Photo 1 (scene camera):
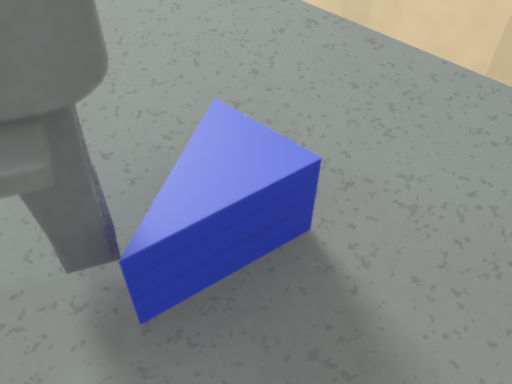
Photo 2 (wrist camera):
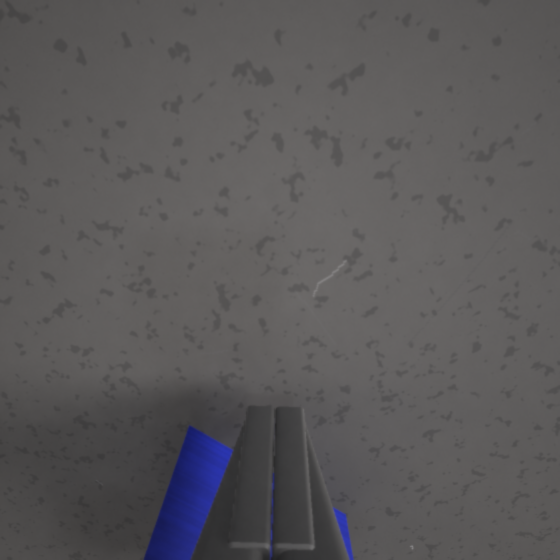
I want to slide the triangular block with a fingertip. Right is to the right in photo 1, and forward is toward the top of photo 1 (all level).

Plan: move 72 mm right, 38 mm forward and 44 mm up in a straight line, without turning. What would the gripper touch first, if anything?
The triangular block
